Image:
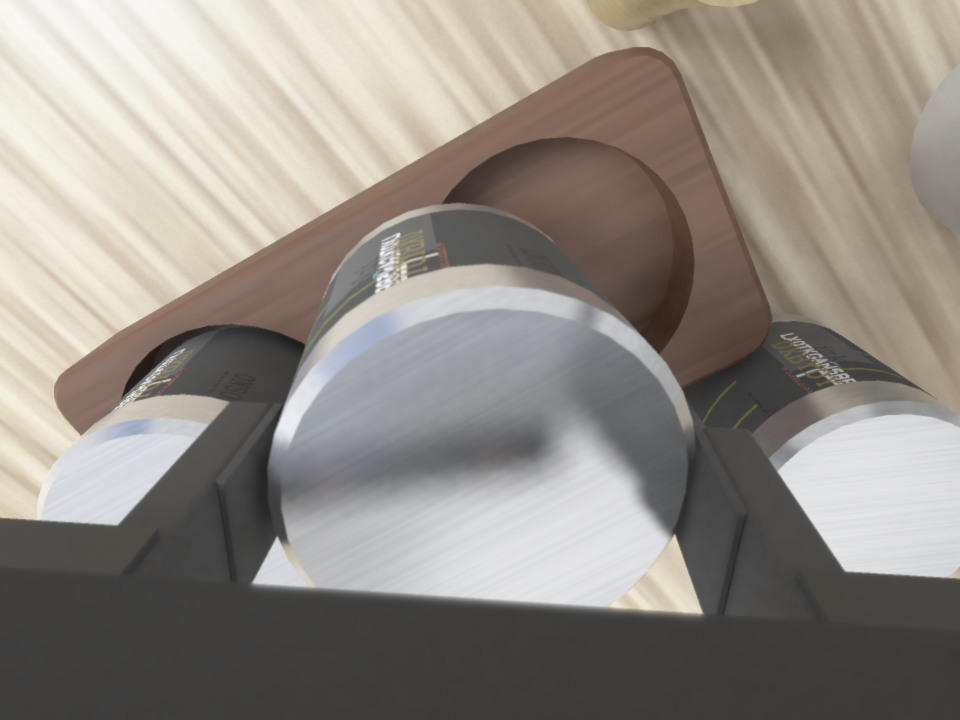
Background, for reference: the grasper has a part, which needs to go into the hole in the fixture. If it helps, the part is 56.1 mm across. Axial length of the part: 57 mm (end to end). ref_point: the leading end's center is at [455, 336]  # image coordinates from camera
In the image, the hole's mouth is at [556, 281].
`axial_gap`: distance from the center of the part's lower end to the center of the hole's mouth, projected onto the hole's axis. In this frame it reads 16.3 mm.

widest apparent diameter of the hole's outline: 279 px
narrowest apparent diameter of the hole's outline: 261 px

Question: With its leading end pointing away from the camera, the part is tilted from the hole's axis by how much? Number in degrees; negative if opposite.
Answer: -1

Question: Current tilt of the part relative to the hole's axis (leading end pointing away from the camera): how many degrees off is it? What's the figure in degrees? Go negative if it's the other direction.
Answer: -1

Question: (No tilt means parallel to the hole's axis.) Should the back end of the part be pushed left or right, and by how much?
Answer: Left, 5°

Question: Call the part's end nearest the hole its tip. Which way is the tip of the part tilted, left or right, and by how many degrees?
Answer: Left, 5 degrees
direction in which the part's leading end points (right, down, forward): [-0.10, -0.39, 0.91]
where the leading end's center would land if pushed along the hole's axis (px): [456, 311]
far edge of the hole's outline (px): [576, 401]

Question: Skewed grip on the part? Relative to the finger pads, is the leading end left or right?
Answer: left

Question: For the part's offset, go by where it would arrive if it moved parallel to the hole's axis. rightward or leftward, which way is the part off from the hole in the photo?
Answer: leftward

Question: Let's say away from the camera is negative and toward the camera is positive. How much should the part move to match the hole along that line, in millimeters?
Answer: +2 mm

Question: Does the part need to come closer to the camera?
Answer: Yes.
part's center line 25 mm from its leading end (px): [467, 390]
